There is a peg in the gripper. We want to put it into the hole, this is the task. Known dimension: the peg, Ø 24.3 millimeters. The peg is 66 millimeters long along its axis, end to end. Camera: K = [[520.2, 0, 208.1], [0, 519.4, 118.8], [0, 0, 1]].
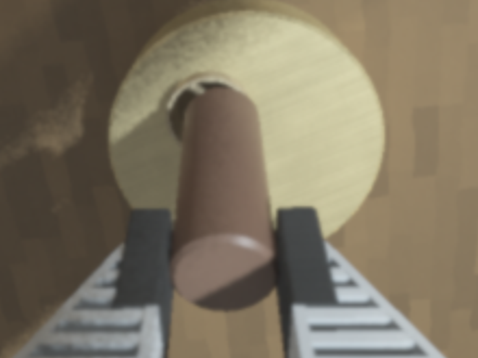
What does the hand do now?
Swing the peg's tail end 10° towards the camera, pivoting on its tip. Move the peg 4.0 mm left and 1.8 mm away from the camera. Then slide it straight in.
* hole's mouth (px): (209, 119)
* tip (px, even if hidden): (221, 118)
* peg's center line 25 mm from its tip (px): (222, 165)
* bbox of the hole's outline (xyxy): [169, 80, 249, 155]
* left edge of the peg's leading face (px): (188, 117)
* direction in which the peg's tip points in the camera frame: [0.01, -0.53, 0.85]
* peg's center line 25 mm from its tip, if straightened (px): (221, 151)
